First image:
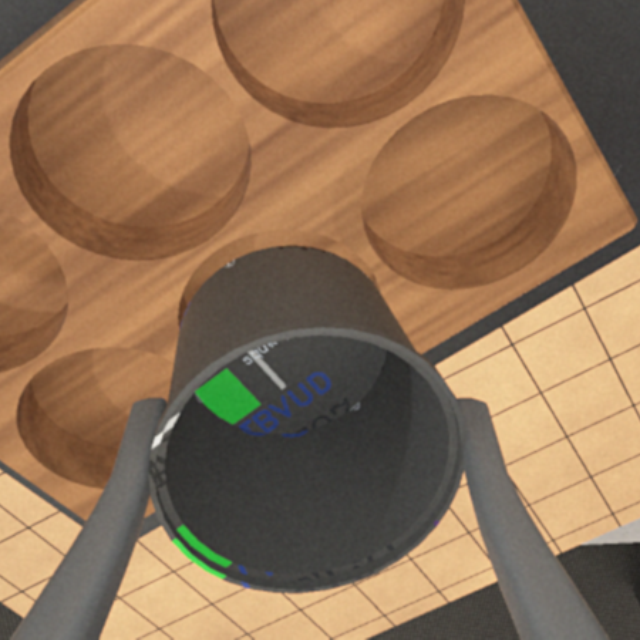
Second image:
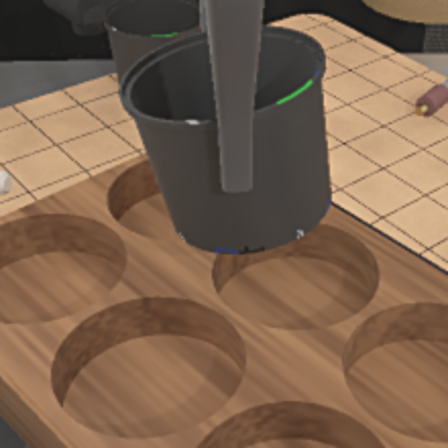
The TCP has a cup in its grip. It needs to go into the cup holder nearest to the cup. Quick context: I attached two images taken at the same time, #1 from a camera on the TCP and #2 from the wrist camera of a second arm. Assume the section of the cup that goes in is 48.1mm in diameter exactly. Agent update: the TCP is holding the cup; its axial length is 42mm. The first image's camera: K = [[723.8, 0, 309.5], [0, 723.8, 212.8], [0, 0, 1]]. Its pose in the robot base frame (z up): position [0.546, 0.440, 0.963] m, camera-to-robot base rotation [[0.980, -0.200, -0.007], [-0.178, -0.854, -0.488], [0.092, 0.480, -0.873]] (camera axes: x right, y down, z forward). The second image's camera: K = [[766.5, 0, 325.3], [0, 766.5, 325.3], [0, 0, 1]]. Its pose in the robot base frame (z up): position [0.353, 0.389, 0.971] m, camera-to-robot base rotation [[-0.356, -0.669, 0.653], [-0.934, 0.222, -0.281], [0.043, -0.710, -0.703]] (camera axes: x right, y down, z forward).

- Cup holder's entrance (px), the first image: (281, 318)
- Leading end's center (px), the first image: (286, 344)
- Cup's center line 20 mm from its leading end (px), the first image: (296, 395)
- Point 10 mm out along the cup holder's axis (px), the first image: (284, 342)
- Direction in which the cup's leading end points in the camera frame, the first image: [-0.13, -0.33, 0.93]
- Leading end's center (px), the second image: (251, 203)
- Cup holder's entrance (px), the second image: (296, 270)
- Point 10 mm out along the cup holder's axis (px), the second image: (296, 246)
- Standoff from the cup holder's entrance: 28 mm
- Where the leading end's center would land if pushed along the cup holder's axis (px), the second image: (254, 275)
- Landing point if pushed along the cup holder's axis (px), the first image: (279, 275)
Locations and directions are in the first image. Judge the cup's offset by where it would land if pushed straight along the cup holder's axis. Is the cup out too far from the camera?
No
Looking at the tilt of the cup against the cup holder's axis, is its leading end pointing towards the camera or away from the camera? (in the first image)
Away
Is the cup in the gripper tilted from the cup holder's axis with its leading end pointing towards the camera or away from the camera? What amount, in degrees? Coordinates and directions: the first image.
9° away
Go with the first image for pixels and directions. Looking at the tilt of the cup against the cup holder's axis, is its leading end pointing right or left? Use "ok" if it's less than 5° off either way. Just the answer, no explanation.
ok
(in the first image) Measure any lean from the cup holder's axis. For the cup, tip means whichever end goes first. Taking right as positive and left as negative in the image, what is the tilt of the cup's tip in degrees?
-3°
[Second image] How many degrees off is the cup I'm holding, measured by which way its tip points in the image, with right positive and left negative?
9°
